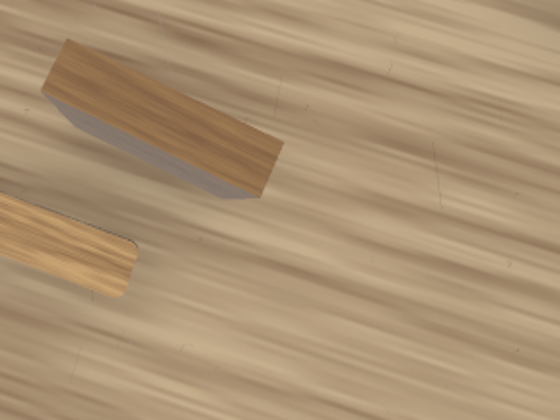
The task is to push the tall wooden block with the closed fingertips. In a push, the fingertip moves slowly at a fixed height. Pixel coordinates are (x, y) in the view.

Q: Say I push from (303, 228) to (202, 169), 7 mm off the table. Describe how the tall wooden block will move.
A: It slides along with almost no turn.
